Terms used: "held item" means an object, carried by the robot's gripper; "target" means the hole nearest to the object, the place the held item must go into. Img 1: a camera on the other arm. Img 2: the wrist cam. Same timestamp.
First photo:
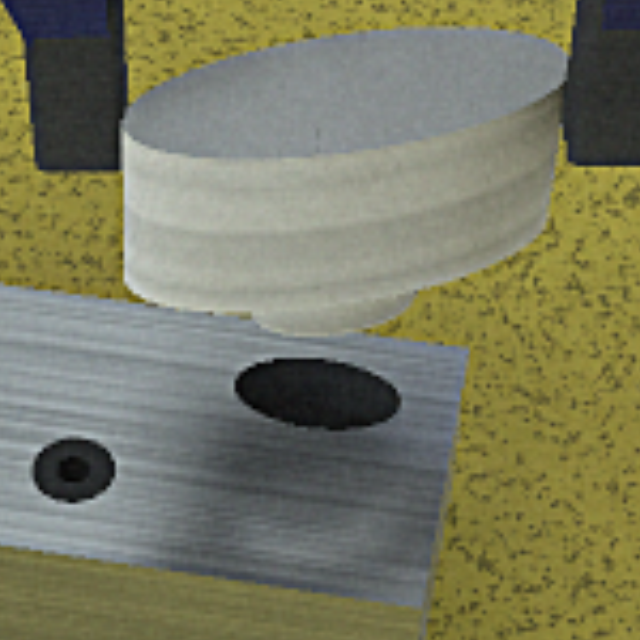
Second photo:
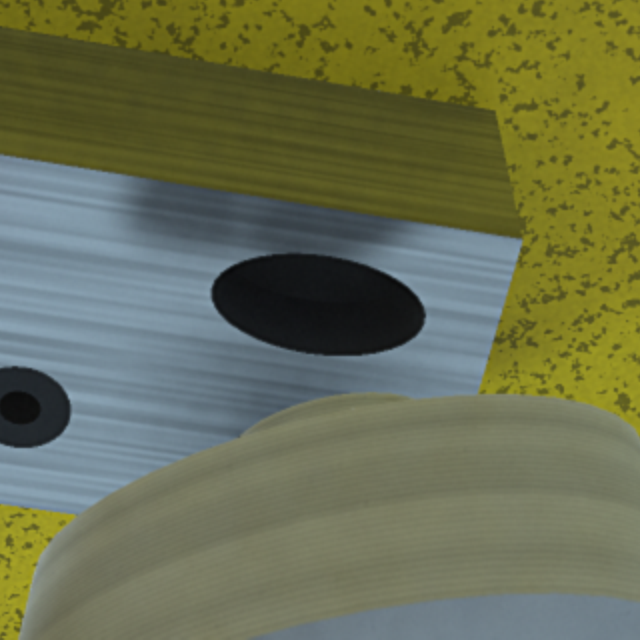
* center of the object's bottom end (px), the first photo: (333, 303)
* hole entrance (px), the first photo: (317, 393)
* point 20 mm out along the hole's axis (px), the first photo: (322, 277)
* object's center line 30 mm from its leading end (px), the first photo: (349, 91)
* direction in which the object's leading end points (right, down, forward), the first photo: [0.00, 0.63, 0.78]
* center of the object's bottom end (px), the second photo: (332, 450)
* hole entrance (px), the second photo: (318, 305)
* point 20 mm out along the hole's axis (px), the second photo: (317, 449)
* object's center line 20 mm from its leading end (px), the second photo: (339, 624)
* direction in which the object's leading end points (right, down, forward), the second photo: [-0.03, -0.37, 0.93]
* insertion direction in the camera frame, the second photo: [-0.01, -0.43, 0.90]
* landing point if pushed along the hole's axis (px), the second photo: (332, 322)
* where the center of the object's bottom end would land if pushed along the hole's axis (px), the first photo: (328, 405)
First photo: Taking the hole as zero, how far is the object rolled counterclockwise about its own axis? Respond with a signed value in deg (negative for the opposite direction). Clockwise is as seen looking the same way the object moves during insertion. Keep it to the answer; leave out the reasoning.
26
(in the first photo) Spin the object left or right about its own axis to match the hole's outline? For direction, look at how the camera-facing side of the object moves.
left
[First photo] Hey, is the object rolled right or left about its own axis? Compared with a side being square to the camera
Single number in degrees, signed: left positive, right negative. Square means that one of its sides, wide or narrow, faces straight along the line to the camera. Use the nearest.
-20
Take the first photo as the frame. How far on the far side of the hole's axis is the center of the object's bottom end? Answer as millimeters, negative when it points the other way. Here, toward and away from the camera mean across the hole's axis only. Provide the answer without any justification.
-2
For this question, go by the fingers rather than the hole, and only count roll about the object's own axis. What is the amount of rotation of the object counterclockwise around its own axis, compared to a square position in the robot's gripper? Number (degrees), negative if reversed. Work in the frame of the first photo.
16
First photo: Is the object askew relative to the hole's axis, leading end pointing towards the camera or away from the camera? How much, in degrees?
towards, 4 deg
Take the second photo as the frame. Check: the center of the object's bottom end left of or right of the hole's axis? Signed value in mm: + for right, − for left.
1
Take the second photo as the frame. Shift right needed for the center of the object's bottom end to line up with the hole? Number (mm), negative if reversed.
-1
